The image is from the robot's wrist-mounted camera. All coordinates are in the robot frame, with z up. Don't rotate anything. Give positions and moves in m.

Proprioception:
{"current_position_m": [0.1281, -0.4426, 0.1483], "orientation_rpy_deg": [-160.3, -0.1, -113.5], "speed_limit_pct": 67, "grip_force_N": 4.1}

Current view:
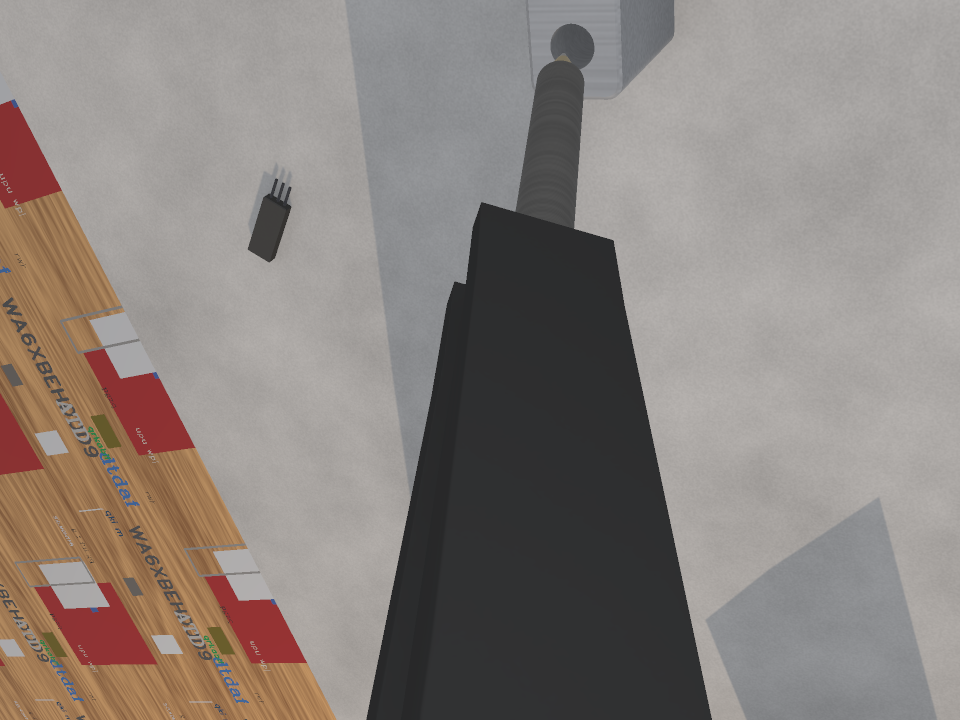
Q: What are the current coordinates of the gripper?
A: [0.1281, -0.4426, 0.1483]

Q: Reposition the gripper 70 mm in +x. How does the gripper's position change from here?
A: [0.0700, 0.0000, 0.0000]
